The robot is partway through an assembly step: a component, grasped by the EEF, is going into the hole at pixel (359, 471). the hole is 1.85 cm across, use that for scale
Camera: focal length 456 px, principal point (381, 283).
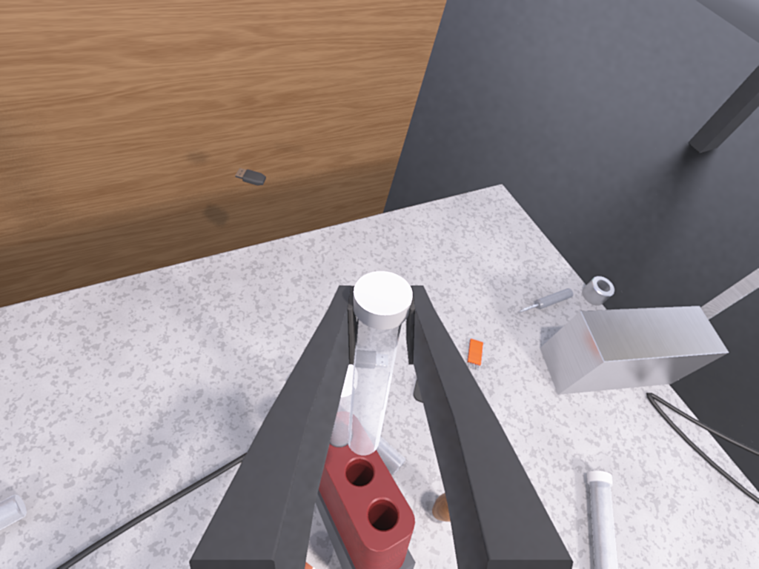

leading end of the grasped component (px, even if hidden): (363, 440)
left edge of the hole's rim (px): (345, 470)
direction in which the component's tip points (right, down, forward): [-0.09, 0.68, 0.73]
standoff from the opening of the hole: 62.0 mm
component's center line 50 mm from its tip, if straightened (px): (368, 384)
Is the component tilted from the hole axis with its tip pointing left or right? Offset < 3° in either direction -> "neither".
neither
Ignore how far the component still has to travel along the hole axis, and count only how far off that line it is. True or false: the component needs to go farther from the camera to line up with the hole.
True
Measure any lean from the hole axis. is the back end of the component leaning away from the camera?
no
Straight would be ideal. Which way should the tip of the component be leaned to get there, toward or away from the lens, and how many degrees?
Toward the lens, 6°
